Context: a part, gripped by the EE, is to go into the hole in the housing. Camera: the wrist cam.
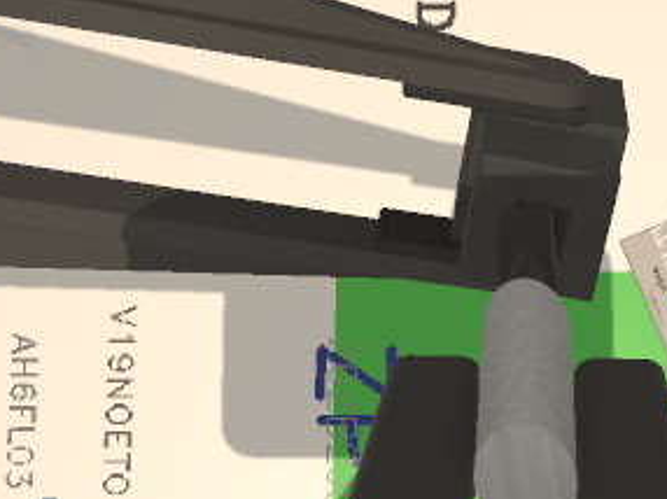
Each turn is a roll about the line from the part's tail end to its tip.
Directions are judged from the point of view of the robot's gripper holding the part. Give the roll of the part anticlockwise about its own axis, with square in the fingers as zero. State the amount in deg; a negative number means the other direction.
9.3

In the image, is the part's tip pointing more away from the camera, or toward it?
away
